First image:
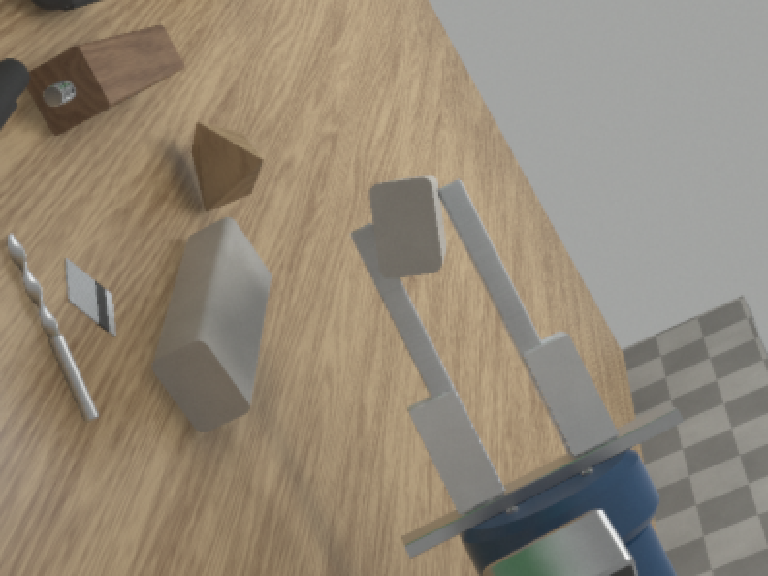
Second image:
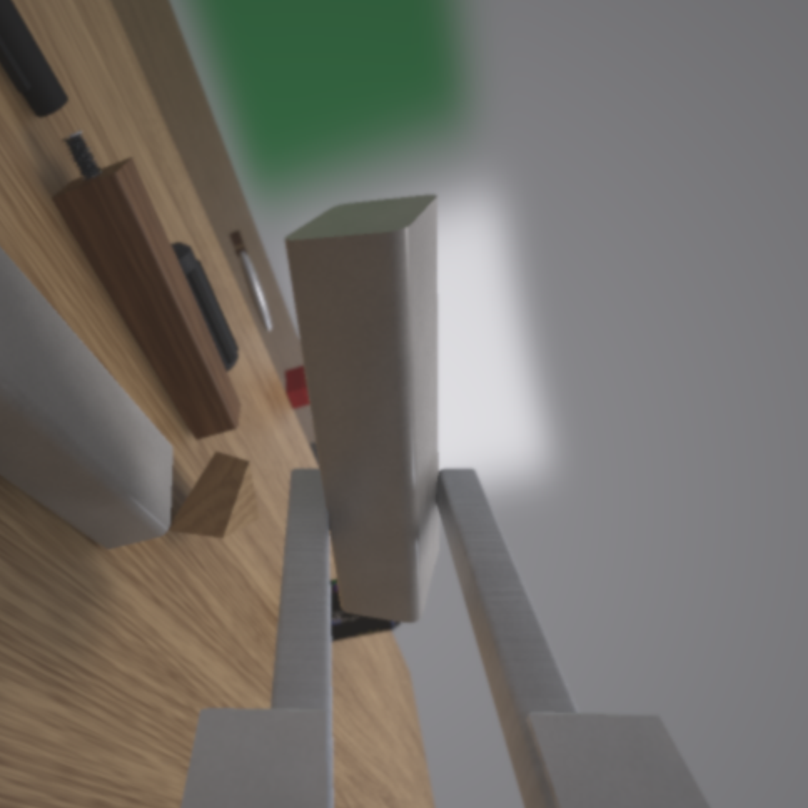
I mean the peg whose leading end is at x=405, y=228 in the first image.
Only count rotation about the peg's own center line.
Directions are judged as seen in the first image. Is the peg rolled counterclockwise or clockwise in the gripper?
clockwise
